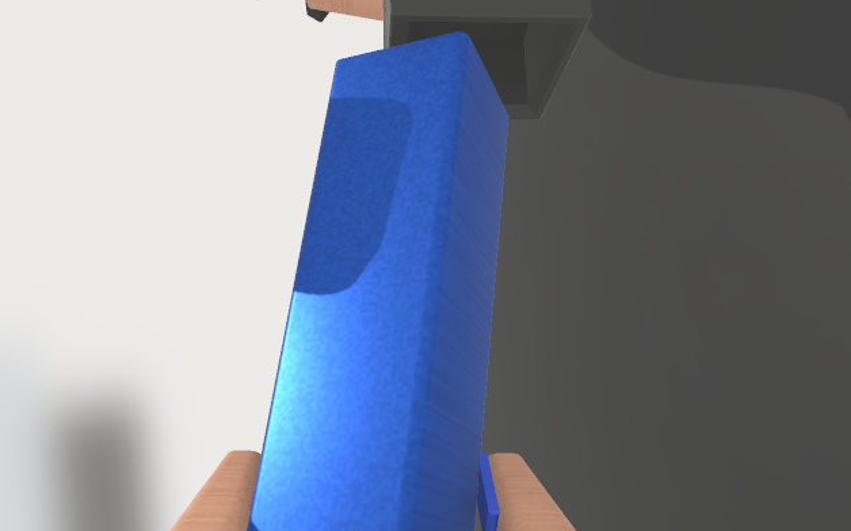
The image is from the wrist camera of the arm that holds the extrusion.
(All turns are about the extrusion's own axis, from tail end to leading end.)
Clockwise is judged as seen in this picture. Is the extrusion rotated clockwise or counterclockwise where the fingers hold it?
Counterclockwise
